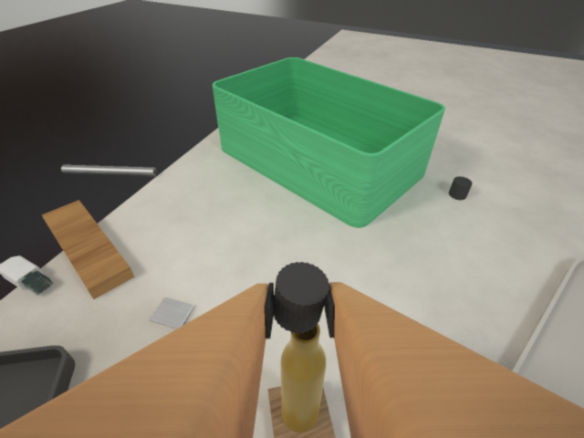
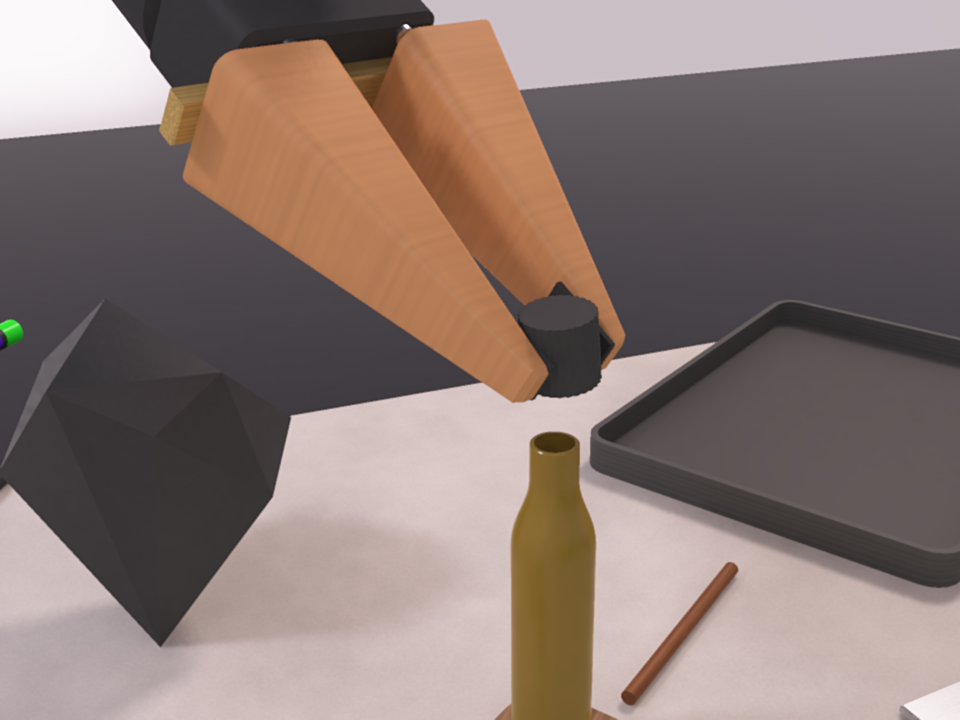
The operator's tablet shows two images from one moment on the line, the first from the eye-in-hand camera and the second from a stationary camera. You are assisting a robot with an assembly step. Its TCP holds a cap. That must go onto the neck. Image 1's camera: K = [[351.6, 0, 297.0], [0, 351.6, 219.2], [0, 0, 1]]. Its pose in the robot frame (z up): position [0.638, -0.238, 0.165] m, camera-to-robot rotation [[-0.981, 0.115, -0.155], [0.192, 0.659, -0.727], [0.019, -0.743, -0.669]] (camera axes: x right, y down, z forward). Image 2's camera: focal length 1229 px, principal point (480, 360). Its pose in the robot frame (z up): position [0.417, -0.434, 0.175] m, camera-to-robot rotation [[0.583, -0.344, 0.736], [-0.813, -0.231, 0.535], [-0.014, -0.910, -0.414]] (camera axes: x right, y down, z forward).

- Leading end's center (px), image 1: (296, 310)
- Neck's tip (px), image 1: (305, 329)
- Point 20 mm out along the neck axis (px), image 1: (307, 297)
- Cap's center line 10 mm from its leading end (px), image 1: (300, 293)
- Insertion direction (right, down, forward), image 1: [-0.02, 0.74, 0.67]
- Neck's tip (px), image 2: (554, 442)
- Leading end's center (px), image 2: (562, 378)
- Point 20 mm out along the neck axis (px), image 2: (555, 360)
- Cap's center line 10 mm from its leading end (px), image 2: (559, 338)
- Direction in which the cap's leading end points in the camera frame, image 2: [0.09, 0.88, 0.47]
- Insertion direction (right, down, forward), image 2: [0.01, 0.91, 0.41]
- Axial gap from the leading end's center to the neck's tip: 14.0 mm
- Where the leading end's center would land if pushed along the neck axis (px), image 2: (561, 435)
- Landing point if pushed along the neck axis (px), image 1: (296, 332)
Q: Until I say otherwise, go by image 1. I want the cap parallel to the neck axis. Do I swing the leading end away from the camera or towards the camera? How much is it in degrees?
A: 0°
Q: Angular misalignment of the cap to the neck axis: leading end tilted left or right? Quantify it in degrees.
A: 6° left
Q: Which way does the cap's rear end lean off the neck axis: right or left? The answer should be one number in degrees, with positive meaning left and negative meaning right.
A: -6
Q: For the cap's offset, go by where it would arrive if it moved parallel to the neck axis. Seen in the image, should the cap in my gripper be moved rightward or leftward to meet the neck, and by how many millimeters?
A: Rightward, 3.4 mm
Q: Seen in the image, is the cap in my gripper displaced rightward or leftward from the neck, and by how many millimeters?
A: Leftward, 3.4 mm
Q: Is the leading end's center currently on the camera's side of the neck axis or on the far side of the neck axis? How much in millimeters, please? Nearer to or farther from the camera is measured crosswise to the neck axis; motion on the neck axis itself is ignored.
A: 1.4 mm to the camera's side
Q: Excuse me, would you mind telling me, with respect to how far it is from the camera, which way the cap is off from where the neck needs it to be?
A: Too near the camera
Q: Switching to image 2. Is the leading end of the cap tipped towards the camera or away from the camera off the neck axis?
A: Away
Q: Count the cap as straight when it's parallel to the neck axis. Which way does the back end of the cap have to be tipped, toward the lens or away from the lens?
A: Away from the lens
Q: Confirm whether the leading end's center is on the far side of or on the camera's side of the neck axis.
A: Far side
